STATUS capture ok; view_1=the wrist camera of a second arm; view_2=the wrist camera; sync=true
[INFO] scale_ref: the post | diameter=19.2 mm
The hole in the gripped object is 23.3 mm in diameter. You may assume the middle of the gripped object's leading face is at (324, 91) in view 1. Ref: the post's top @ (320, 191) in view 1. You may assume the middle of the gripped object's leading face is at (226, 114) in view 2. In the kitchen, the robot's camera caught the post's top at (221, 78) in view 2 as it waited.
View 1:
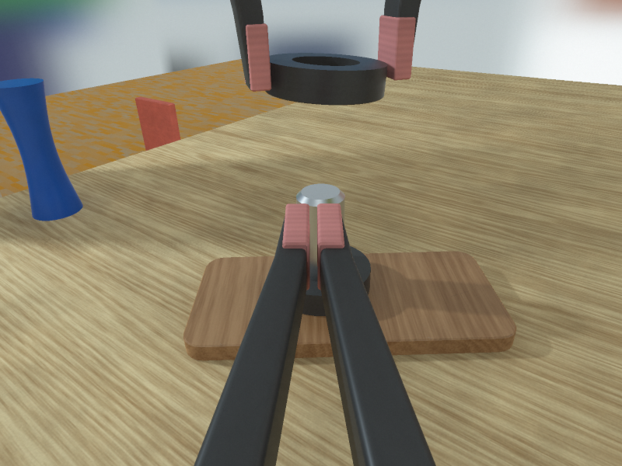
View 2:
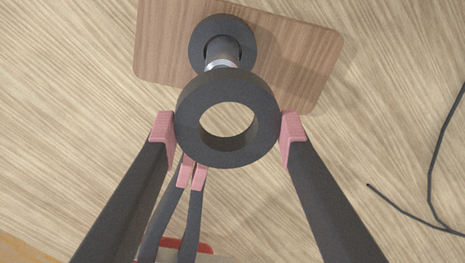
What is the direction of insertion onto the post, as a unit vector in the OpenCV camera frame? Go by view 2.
[0.00, -0.57, 0.82]
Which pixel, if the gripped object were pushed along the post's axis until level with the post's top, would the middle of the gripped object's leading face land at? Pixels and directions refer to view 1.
(325, 189)
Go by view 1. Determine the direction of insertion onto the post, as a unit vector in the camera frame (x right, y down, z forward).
[0.02, 0.87, 0.49]
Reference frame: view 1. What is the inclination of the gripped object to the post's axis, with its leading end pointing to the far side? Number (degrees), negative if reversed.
-1
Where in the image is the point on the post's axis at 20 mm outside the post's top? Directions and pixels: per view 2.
(221, 97)
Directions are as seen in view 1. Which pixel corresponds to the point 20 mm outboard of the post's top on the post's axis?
(319, 141)
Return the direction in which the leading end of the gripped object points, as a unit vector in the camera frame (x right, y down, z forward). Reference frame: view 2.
[-0.07, -0.57, 0.82]
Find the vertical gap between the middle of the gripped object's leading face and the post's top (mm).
37
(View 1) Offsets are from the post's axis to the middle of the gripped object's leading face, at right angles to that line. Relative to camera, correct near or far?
Near
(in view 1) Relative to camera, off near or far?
Far
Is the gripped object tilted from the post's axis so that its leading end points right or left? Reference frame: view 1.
left
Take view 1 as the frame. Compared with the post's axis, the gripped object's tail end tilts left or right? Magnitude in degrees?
4 deg right
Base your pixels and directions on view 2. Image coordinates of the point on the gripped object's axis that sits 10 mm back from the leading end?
(228, 127)
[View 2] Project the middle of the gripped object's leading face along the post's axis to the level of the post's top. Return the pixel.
(226, 75)
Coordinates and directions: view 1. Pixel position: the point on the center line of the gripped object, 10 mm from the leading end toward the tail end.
(325, 61)
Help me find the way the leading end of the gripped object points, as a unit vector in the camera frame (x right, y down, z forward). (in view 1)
[-0.04, 0.88, 0.47]
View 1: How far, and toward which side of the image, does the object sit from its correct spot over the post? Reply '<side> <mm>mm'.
right 2mm
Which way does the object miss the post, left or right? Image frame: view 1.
right
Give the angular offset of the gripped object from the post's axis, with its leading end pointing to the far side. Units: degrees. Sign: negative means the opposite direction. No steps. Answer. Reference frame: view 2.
0
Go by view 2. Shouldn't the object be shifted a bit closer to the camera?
No
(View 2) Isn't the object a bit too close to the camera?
Yes
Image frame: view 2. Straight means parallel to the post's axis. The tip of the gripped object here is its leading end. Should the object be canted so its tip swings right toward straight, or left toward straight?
Right
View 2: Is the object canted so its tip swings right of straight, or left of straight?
Left
